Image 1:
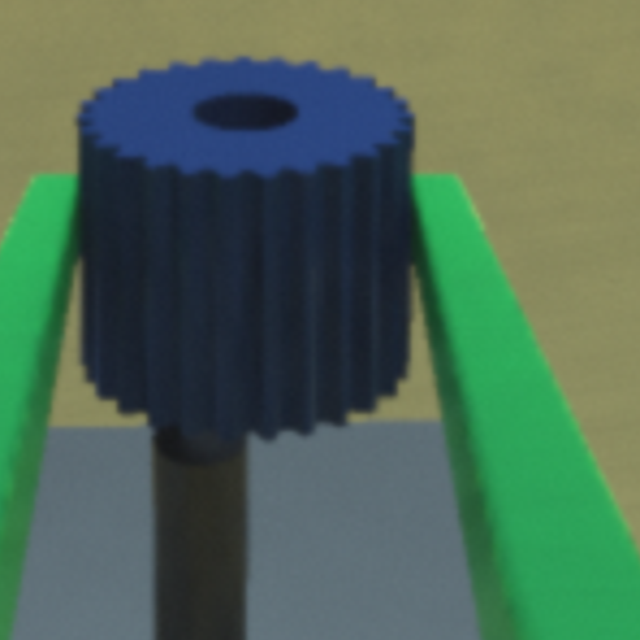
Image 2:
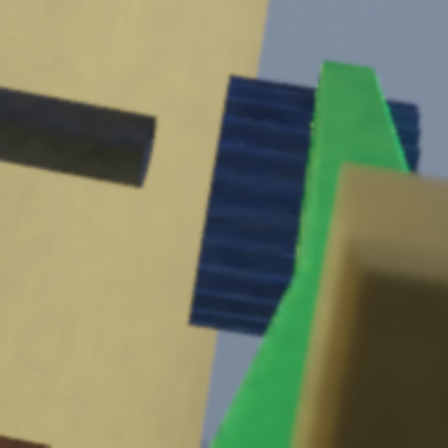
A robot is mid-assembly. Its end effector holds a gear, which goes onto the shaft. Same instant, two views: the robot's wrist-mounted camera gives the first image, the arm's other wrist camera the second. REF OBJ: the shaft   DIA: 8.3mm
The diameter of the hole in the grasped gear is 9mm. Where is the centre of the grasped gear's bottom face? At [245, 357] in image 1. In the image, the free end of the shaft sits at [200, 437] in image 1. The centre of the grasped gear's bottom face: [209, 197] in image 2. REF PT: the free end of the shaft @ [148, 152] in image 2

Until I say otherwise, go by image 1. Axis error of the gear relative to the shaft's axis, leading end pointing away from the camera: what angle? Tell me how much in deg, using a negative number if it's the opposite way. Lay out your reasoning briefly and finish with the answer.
Leading end at [245, 357]
20 mm back along its center line: [245, 131]
If it were straight, that would be at [247, 138]
The difference has a component of 7.3 px away from the camera
At about 5.21 px/mm, that's 7.3 / 5.21 = 1.4 mm
Its back end leans asin(1.4 / 20) = 4° that way, so its leading end points toward the camera
=> -4
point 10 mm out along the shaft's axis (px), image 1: [200, 331]
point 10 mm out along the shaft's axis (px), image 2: [235, 169]
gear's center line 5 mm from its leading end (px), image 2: [252, 204]
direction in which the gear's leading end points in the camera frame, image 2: [-0.99, -0.16, -0.03]
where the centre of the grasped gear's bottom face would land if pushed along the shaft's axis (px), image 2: [143, 184]
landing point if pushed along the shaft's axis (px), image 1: [245, 437]
